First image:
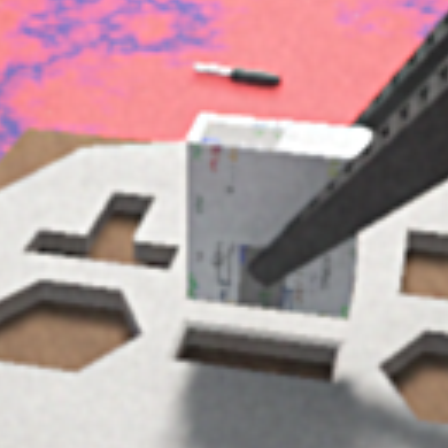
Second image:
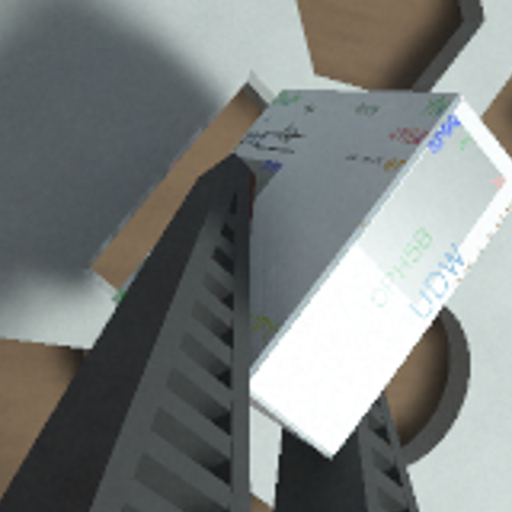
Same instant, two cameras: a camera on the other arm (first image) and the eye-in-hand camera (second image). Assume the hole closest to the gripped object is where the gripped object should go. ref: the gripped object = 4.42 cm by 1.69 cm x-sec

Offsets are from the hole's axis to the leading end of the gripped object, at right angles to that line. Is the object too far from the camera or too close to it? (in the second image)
Too close to the camera, by 4.2 mm.
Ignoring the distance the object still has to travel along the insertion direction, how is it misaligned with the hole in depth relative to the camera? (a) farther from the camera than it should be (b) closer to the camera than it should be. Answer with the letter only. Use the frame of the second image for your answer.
b
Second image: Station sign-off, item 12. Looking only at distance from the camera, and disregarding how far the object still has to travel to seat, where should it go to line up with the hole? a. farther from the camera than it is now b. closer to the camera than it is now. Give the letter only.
a
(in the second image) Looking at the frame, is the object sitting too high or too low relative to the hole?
Too low
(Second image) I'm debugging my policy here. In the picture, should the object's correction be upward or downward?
Upward
